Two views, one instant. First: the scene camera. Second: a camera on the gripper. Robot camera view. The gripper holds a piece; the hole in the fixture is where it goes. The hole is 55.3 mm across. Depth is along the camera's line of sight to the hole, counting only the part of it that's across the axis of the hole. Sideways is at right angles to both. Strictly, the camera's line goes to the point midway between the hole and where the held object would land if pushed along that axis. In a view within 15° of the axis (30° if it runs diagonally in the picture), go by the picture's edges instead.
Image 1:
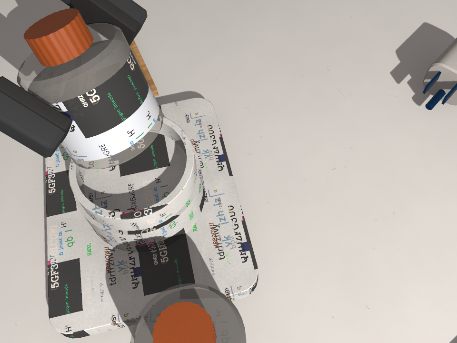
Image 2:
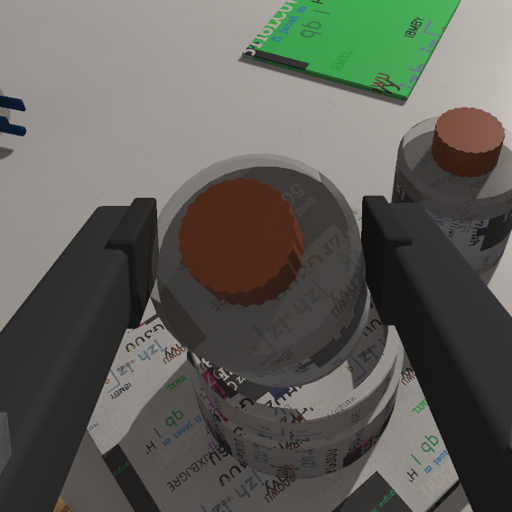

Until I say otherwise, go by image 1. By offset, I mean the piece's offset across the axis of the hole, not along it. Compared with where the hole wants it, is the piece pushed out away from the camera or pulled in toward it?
Pushed out

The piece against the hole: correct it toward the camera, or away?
toward the camera

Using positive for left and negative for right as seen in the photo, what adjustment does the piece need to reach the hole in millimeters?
-0.8 mm

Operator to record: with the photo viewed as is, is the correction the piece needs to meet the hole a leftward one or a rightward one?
Rightward

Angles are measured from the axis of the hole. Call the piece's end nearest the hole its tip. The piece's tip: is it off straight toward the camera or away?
Toward, by 20.5°.

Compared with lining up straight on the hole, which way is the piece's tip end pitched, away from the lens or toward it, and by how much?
Toward the lens, 20.5°

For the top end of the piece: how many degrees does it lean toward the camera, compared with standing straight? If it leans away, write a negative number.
-20.5°

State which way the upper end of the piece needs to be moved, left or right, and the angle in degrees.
Right, 6.4 degrees

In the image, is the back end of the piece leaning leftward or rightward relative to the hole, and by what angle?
Leftward, 6.4°

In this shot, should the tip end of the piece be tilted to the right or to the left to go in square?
It should be tilted to the left.
